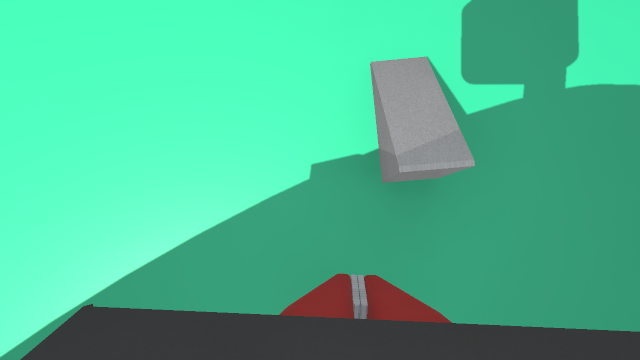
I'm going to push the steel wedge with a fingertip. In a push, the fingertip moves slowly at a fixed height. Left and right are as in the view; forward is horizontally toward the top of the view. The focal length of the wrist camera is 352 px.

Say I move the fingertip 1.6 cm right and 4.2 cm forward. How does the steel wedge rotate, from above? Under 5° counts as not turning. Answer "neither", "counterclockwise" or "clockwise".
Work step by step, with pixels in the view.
The push goes from (356, 284) to (398, 168).
In the view, it goes mostly up.
The center of mass is at (412, 130). Projected to the push's height, it's at (417, 125).
The push's line passes through the center of mass.
Pushing up, through the center of mass, slides it with almost no turn.
Answer: neither
